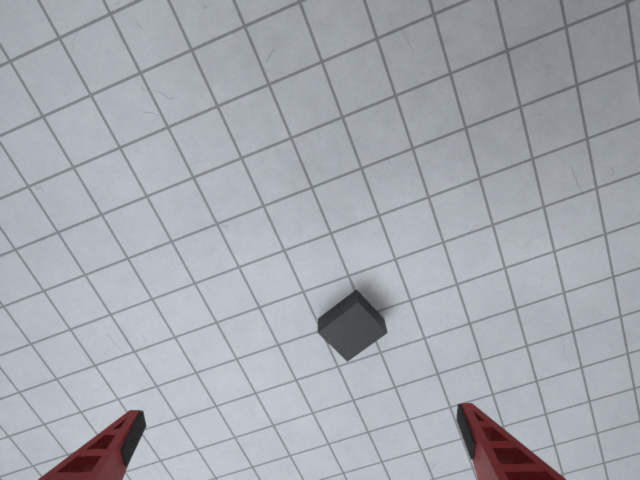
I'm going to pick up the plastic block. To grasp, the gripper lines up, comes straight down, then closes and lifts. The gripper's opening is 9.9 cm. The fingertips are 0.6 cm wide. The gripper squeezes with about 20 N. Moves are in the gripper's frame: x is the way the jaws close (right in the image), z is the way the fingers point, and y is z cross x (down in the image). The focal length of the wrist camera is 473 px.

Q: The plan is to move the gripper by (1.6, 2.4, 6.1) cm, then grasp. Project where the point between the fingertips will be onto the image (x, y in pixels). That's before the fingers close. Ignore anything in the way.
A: (344, 359)

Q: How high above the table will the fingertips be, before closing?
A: 2.2 cm

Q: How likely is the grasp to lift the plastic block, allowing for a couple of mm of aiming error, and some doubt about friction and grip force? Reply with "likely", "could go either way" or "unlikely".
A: unlikely

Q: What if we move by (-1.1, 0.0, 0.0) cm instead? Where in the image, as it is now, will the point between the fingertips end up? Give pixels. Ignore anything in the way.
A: (265, 415)

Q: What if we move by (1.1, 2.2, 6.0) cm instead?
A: (332, 358)

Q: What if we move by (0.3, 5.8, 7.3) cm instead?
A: (318, 401)

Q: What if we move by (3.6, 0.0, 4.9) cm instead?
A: (391, 327)

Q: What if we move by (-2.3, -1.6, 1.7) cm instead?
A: (233, 343)

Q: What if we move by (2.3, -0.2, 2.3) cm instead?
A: (366, 363)
